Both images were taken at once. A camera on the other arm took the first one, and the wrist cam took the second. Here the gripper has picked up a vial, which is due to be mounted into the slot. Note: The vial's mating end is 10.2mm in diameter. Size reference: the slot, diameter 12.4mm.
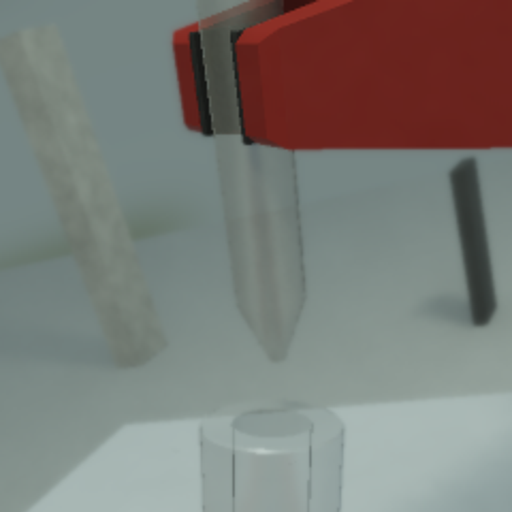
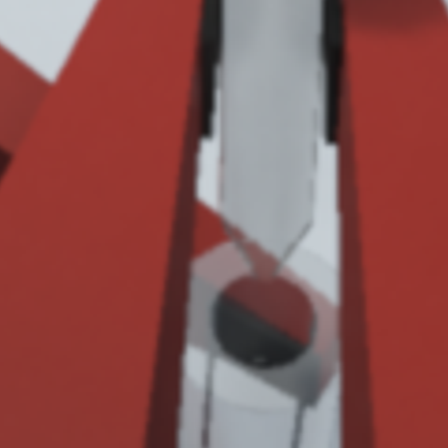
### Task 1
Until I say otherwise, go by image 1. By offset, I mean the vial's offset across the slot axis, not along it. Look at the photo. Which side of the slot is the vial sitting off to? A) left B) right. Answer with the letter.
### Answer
B
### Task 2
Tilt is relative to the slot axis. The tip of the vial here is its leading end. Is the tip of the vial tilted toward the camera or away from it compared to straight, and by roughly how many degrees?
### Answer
Away from the camera, 7°
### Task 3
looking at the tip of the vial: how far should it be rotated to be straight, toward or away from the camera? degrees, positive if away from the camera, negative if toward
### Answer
-7°
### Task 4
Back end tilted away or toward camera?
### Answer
toward
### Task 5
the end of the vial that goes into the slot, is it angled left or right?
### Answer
right
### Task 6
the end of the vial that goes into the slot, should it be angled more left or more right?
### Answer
left
